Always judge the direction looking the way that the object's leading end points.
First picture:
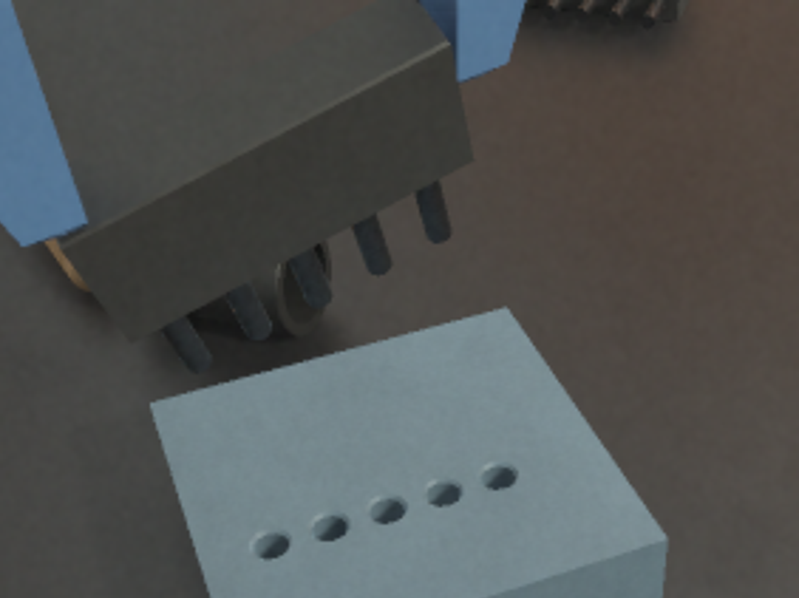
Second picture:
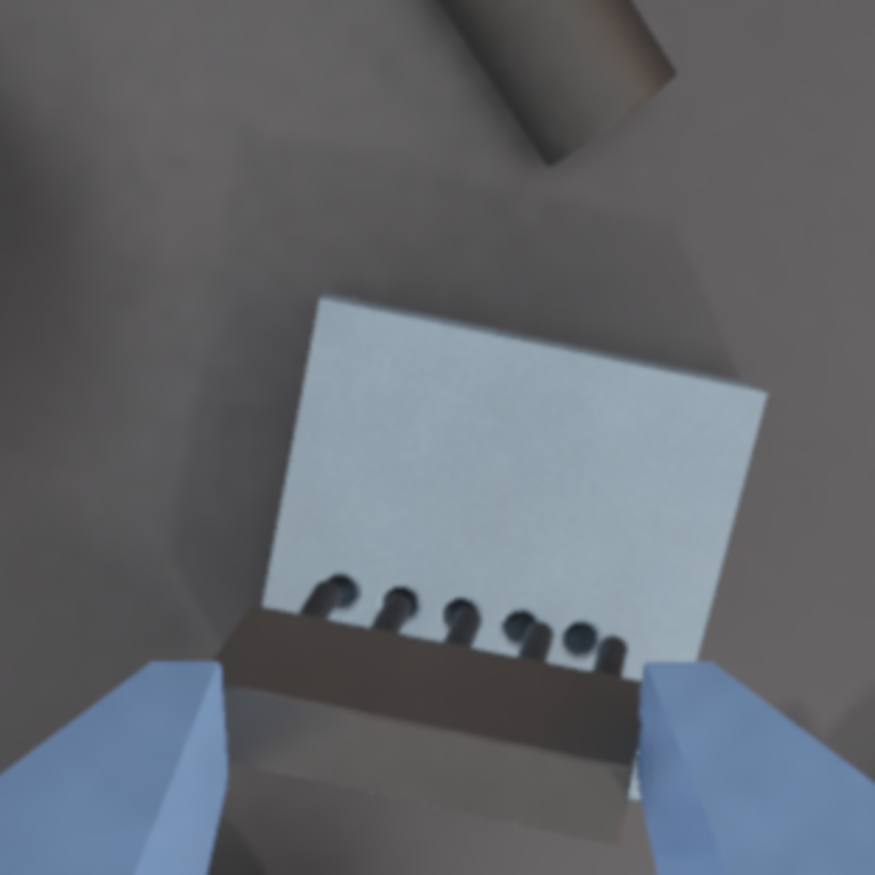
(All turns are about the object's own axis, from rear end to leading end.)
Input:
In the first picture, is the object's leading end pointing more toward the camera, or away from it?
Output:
away
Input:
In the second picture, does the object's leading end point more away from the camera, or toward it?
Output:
away
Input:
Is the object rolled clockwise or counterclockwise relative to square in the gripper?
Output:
clockwise
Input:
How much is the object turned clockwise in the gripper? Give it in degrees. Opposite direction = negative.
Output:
5
